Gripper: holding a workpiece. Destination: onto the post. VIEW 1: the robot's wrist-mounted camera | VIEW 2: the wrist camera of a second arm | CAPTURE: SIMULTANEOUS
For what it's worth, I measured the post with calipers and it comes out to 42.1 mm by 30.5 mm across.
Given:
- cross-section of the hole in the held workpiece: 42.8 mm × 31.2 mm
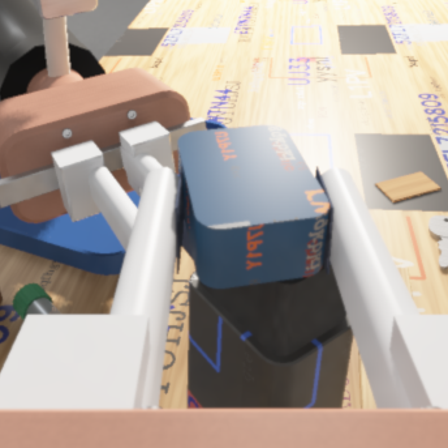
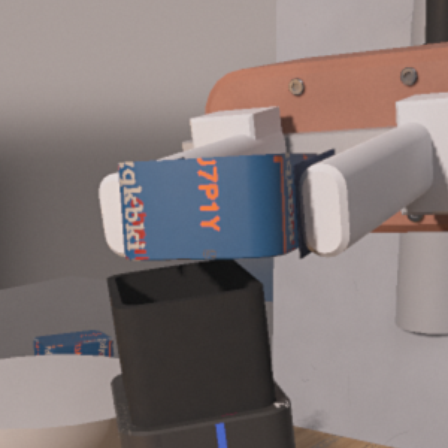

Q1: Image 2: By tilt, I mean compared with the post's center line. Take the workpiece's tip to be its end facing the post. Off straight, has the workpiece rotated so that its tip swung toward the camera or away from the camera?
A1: Toward the camera
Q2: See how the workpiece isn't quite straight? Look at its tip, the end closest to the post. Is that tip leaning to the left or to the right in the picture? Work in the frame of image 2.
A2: Left
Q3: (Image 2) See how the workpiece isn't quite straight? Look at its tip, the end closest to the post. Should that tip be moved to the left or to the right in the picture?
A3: Right
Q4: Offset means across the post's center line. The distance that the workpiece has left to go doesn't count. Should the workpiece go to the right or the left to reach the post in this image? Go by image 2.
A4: The left
